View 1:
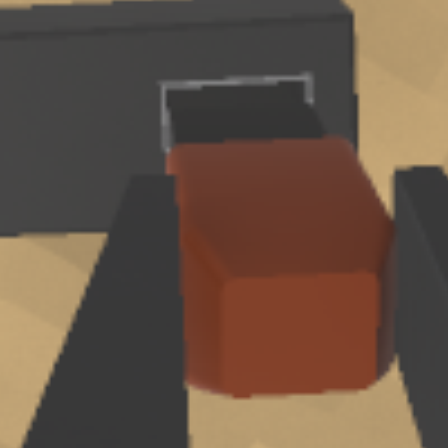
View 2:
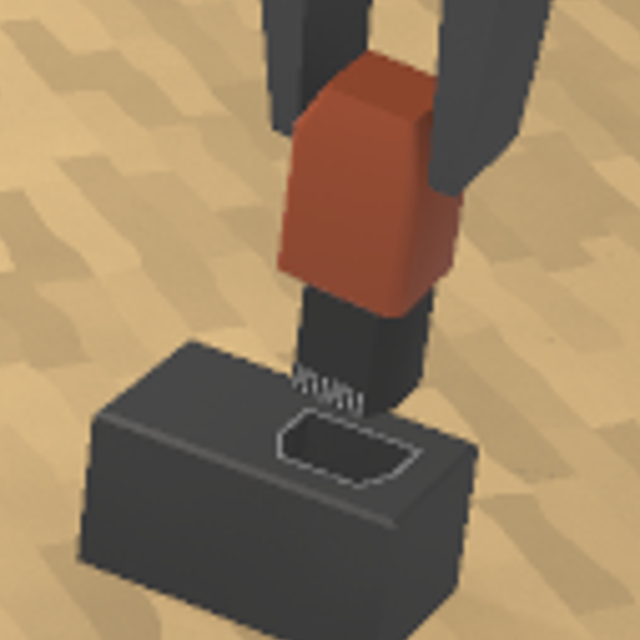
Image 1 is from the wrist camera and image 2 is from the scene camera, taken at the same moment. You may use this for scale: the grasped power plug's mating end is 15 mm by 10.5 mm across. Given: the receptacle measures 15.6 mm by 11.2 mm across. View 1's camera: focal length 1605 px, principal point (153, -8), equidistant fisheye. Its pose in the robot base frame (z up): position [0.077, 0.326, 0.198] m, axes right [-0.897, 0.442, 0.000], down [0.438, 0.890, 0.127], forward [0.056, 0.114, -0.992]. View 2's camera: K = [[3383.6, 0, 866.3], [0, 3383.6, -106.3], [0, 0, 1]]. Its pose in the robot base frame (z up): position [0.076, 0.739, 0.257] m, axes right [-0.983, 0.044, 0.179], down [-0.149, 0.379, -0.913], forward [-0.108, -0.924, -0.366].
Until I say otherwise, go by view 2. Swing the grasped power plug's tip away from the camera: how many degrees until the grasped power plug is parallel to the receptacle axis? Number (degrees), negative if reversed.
-7
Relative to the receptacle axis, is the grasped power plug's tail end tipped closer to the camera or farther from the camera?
Closer
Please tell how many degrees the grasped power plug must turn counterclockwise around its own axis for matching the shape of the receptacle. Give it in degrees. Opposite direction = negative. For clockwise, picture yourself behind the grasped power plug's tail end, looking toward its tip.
+2
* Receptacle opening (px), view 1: (238, 133)
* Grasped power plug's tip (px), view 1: (240, 153)
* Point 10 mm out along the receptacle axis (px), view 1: (243, 153)
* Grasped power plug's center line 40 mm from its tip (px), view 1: (291, 309)
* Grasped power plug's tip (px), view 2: (348, 384)
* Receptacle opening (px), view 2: (341, 450)
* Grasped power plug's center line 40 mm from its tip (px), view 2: (386, 120)
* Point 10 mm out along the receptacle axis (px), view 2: (350, 382)
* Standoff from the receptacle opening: 9.7 mm
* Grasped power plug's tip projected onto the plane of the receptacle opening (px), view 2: (339, 449)
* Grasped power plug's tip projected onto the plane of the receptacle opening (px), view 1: (235, 133)
